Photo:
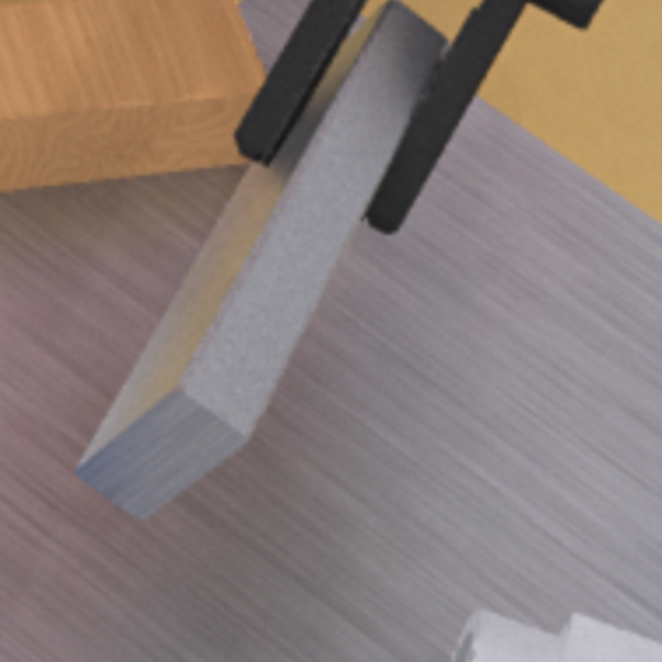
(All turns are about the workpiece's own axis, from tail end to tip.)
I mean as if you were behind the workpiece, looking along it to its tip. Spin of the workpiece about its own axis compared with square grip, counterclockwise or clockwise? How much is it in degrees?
Counterclockwise, 19 degrees

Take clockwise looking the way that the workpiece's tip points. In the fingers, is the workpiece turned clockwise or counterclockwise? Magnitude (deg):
Counterclockwise, 19 degrees

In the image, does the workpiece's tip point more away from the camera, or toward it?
Toward

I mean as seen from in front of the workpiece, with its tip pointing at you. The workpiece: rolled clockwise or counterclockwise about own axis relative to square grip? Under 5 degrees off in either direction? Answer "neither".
Clockwise
